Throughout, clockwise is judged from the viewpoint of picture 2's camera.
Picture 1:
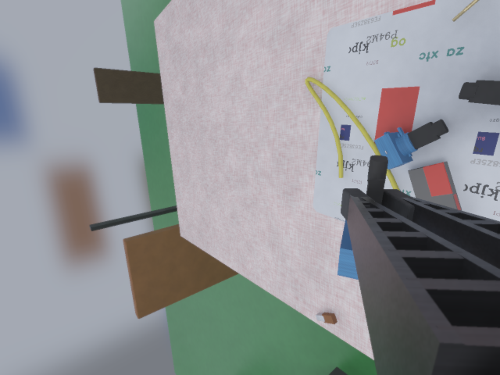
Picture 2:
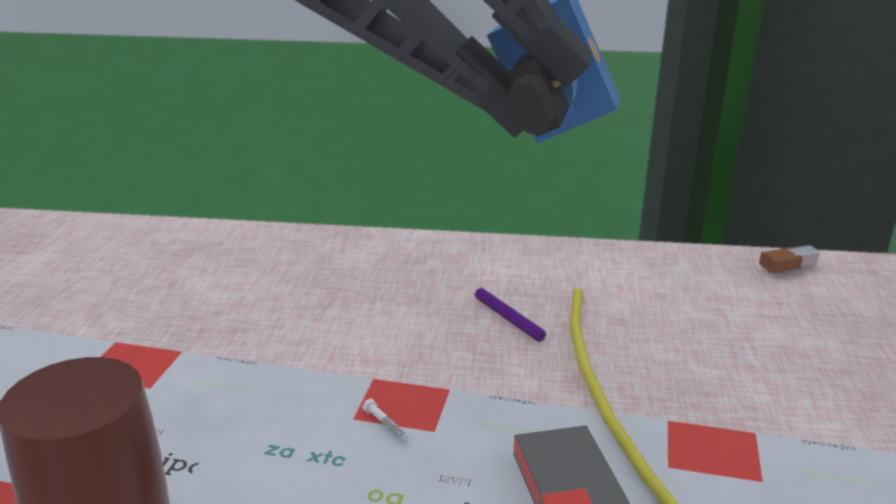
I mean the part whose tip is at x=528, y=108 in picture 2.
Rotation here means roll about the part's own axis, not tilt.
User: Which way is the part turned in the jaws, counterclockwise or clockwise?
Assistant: Clockwise
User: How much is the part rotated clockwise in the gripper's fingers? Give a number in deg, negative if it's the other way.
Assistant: 21
